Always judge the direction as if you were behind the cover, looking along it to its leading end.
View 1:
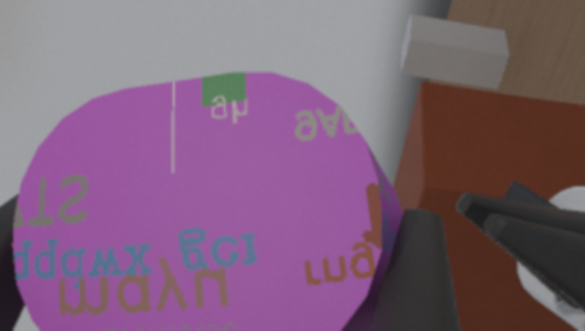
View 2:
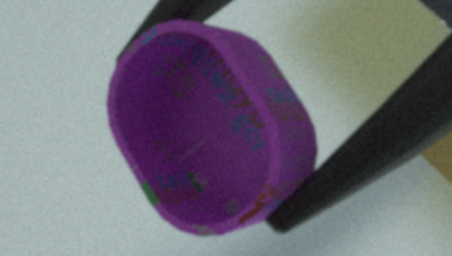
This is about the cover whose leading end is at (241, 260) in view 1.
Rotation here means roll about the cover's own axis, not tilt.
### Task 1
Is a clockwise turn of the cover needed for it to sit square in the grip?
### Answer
yes

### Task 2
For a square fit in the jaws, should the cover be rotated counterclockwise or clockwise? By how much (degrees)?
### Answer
clockwise, 13 degrees
